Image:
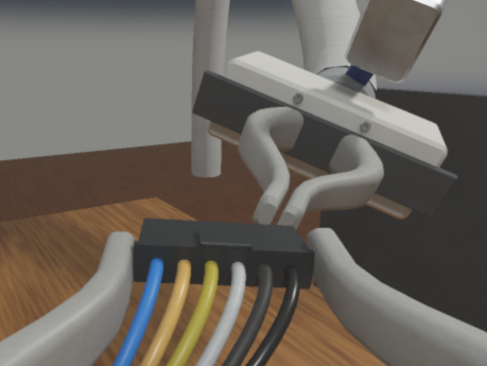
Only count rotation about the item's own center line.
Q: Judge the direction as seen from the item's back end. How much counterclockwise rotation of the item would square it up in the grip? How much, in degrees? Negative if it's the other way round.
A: +4
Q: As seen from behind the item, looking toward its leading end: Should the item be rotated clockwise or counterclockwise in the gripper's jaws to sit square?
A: counterclockwise
